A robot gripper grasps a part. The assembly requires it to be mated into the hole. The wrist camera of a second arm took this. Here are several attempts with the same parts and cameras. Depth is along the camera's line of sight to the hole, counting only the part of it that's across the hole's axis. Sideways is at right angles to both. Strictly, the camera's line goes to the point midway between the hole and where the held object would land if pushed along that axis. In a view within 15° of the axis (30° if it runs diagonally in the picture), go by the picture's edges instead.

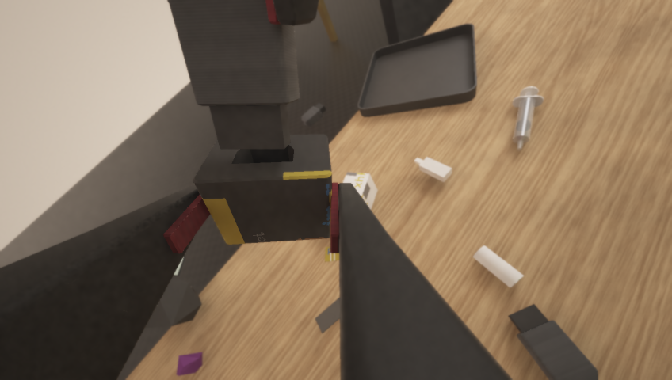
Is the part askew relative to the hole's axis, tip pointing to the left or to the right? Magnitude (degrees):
left, 4°
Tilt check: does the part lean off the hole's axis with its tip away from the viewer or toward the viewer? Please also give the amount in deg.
toward, 15°
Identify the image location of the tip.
(259, 144)
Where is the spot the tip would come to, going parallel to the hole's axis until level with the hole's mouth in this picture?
(263, 159)
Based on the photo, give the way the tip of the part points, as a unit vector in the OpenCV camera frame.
[0.02, 0.90, 0.44]

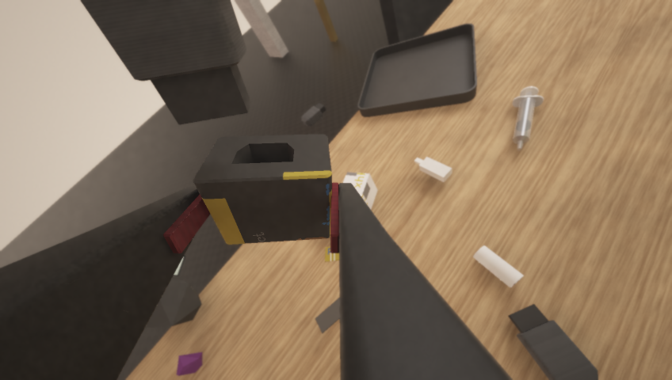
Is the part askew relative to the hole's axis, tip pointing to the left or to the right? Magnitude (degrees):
right, 7°
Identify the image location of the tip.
(218, 110)
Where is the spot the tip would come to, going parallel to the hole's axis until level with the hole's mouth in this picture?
(233, 153)
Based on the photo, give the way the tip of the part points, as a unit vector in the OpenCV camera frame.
[0.11, 0.72, 0.68]

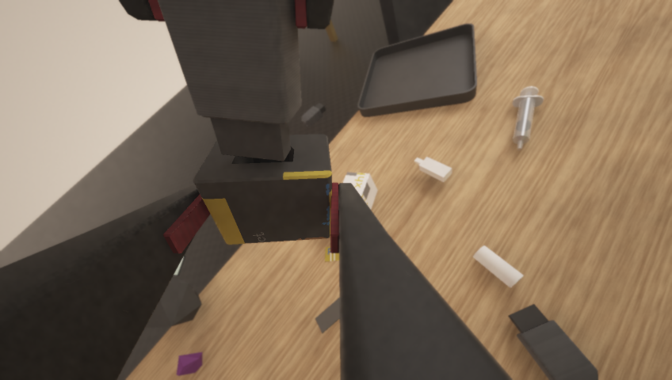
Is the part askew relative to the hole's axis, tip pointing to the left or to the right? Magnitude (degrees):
left, 3°
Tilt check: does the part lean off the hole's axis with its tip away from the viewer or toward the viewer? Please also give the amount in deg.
toward, 2°
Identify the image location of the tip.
(260, 148)
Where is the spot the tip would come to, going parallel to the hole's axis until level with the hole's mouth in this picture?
(262, 159)
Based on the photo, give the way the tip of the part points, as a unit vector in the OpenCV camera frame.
[-0.05, 0.78, 0.63]

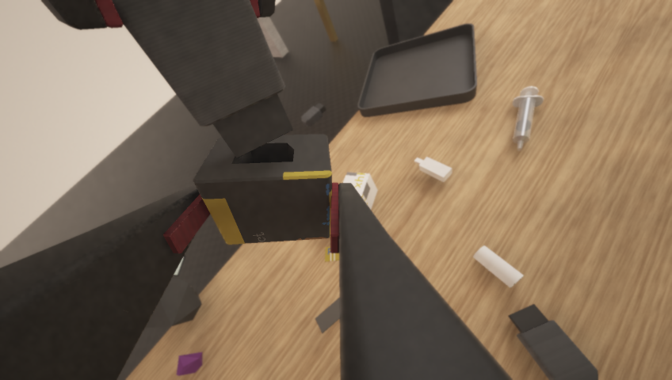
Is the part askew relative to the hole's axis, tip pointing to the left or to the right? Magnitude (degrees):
right, 16°
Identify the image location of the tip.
(261, 137)
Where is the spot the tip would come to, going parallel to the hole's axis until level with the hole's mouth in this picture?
(265, 152)
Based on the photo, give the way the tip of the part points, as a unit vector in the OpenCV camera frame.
[0.27, 0.70, 0.67]

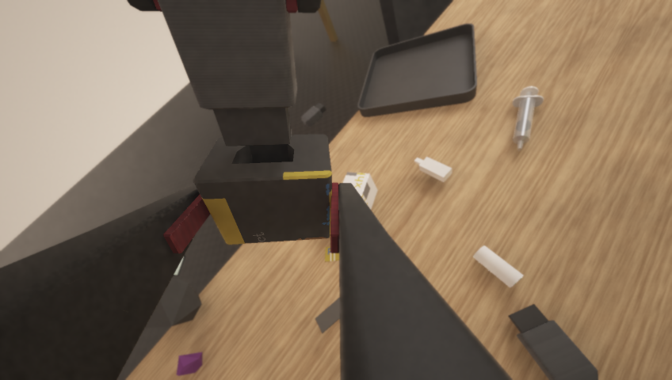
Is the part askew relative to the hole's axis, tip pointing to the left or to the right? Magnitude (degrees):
0°
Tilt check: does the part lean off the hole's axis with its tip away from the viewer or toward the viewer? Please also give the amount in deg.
0°
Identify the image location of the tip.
(261, 136)
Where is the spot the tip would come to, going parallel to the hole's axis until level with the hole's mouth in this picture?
(265, 152)
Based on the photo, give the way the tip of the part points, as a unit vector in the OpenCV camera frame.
[-0.01, 0.74, 0.67]

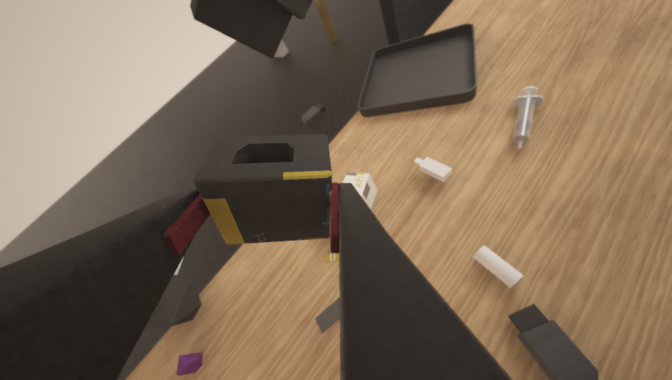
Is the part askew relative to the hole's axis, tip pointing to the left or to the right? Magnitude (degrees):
left, 32°
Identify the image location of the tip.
(232, 31)
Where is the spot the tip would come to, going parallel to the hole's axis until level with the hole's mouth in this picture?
(260, 144)
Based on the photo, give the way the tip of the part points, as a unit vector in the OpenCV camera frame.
[-0.56, 0.64, 0.52]

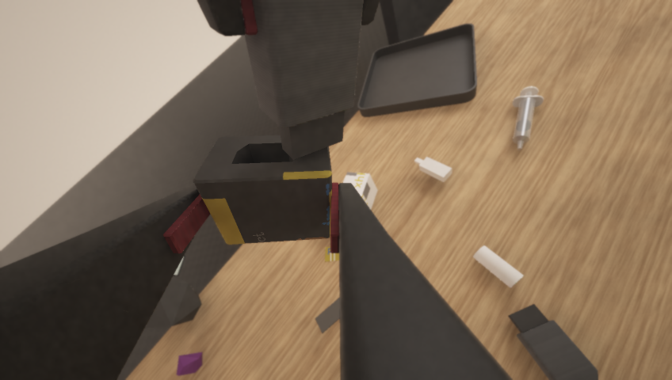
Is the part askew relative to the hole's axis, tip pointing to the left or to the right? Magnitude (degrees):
0°
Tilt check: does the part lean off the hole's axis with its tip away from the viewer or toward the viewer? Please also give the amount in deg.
away, 3°
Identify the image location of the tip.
(309, 142)
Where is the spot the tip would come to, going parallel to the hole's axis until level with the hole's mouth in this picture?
(310, 150)
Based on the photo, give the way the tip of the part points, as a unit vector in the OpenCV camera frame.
[-0.03, 0.71, 0.70]

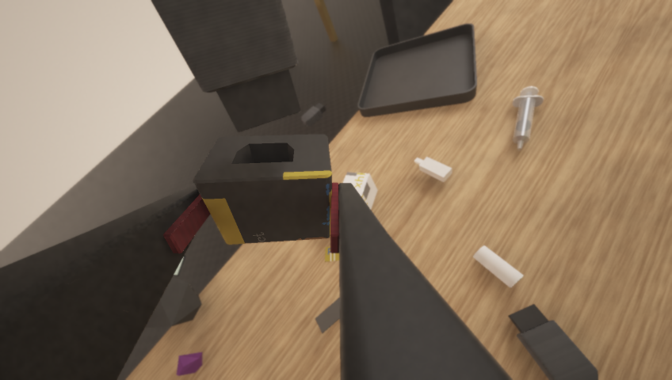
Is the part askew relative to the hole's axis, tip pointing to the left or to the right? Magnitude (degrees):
right, 11°
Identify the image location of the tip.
(267, 115)
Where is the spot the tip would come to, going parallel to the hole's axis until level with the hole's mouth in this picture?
(274, 150)
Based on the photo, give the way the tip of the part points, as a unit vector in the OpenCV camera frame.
[0.18, 0.72, 0.67]
